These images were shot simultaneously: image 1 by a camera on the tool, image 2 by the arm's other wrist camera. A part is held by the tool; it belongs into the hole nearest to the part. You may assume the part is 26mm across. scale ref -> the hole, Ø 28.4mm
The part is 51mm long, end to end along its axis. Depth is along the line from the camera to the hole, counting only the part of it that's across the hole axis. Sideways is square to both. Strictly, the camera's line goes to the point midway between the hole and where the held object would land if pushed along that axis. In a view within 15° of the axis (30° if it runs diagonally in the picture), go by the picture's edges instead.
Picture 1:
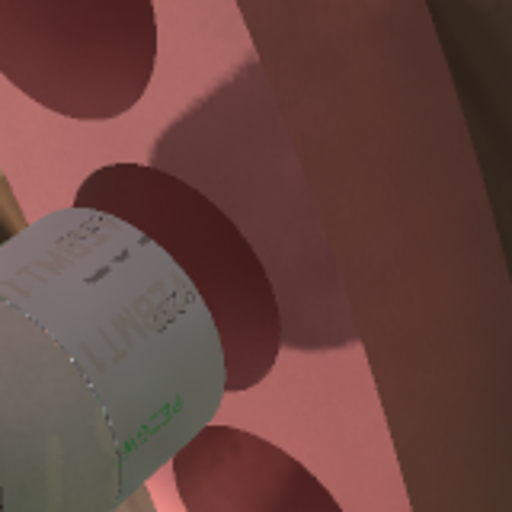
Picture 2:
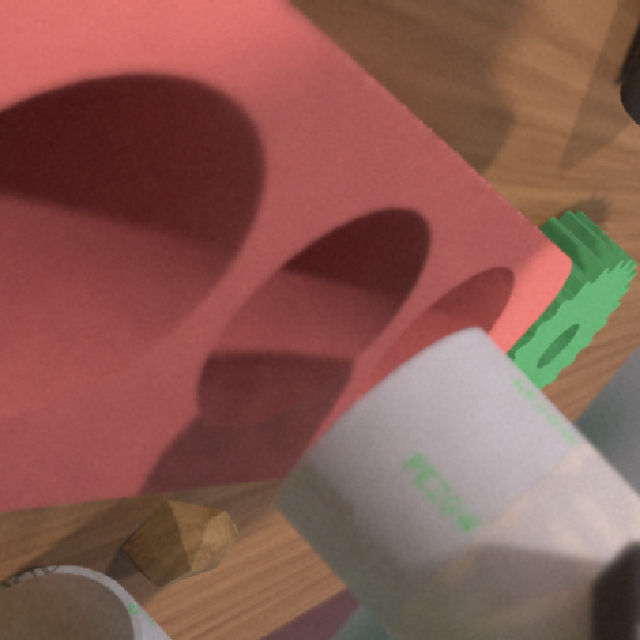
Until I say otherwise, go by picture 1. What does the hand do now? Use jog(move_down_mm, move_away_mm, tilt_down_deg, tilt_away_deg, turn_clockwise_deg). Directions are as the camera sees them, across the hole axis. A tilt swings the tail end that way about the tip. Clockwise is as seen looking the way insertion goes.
jog(0.1, 3.6, 2, 5, 0)
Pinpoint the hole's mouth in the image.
[170, 282]
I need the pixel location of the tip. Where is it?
[119, 325]
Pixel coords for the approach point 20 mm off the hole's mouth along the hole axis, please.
[40, 393]
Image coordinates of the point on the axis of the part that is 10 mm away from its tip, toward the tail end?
[51, 379]
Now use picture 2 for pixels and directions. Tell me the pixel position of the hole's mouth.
[322, 320]
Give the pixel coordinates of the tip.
[382, 417]
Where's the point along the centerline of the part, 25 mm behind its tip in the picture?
[556, 607]
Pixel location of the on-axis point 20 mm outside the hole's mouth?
[465, 463]
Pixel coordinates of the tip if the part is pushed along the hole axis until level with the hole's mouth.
[310, 345]
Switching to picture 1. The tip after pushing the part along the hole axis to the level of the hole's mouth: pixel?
[185, 268]
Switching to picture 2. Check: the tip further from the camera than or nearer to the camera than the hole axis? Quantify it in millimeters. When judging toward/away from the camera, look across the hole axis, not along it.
Further, 2.5 mm
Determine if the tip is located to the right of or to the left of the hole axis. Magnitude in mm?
Left, 2.5 mm
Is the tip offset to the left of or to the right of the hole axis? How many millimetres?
Left, 2.5 mm
